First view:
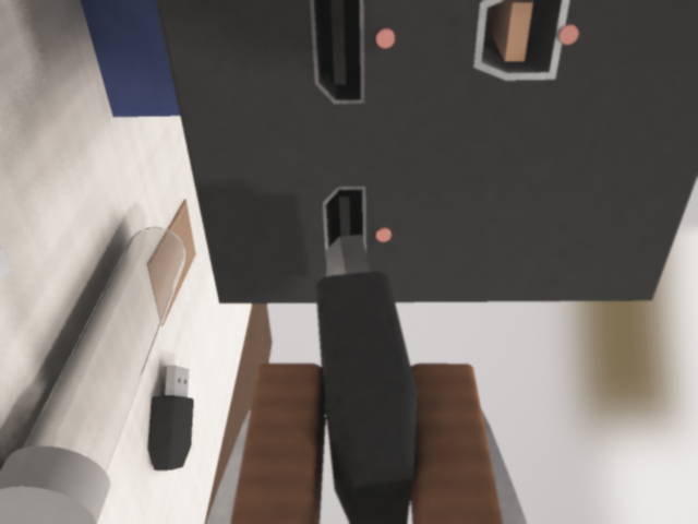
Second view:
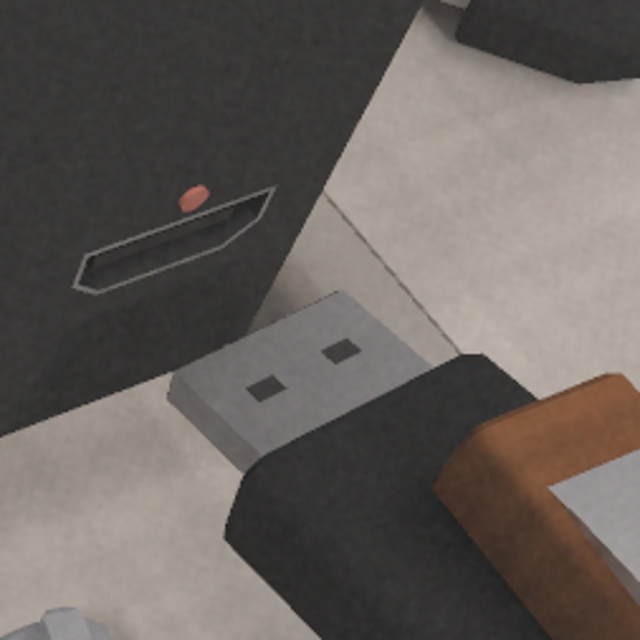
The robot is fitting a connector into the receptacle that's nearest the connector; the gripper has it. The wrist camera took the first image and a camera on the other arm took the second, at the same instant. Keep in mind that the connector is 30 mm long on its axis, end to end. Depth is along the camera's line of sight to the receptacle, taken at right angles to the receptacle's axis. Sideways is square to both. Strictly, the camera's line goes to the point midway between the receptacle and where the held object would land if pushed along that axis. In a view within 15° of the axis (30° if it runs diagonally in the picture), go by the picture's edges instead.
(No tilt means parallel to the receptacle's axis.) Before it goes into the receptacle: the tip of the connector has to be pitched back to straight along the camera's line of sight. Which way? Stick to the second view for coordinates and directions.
Toward the lens
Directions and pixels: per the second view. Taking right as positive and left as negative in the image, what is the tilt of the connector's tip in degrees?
-9°
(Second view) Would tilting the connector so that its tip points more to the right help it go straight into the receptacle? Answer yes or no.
yes
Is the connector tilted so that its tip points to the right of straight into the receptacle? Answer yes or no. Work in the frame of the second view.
no
